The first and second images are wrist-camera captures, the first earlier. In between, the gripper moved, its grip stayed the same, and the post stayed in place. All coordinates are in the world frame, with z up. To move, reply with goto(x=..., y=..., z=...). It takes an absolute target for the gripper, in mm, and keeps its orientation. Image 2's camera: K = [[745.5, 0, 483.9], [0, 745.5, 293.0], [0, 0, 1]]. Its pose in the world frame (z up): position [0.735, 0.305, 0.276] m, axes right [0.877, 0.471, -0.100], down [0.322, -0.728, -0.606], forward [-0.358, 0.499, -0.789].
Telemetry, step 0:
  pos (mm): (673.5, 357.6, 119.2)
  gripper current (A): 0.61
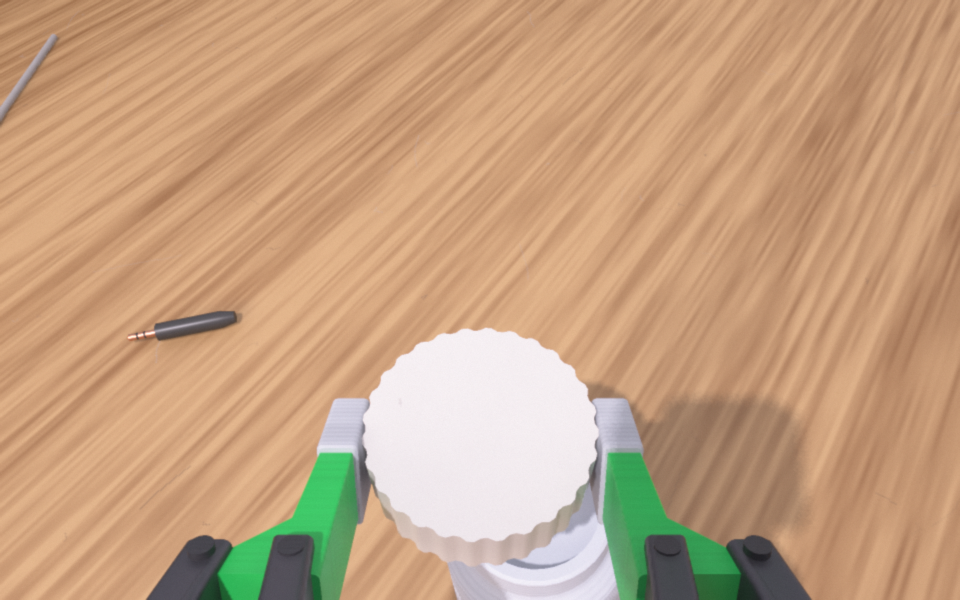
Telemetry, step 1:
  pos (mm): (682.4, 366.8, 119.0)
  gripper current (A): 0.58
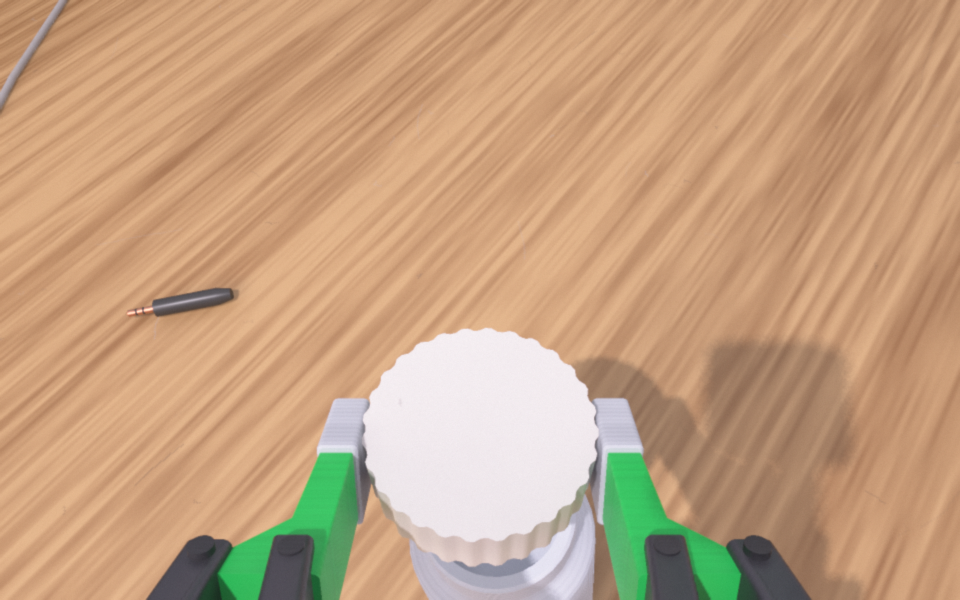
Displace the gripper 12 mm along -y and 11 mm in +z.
goto(x=682.4, y=354.8, z=130.0)

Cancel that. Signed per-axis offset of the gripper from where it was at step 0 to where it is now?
(8.9, 9.2, -0.2)
